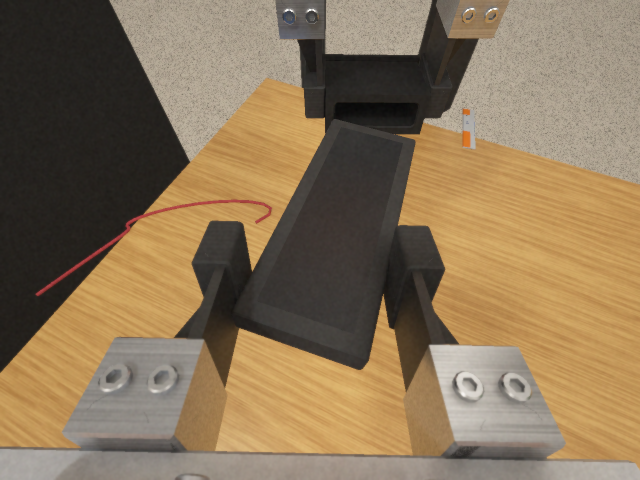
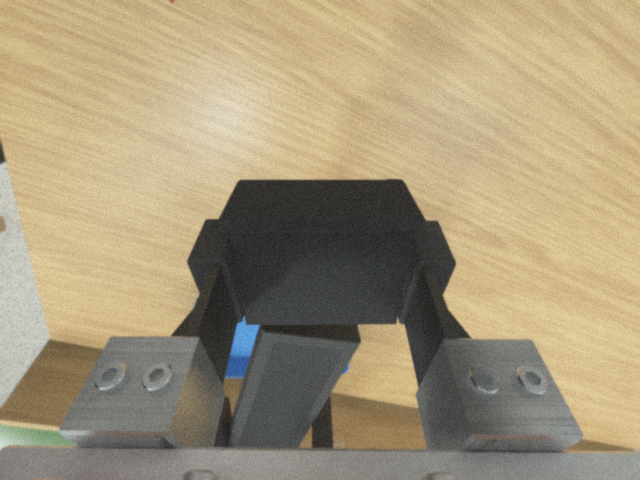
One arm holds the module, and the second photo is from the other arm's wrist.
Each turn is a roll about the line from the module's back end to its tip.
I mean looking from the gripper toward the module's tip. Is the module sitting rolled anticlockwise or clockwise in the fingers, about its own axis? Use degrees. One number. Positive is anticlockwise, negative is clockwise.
-4
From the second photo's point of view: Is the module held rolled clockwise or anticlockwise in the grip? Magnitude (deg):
Anticlockwise, 4°
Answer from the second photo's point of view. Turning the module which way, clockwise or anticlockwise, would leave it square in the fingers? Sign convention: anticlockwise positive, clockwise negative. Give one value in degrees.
-4
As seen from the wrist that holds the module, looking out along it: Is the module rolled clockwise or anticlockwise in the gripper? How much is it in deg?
Clockwise, 4°
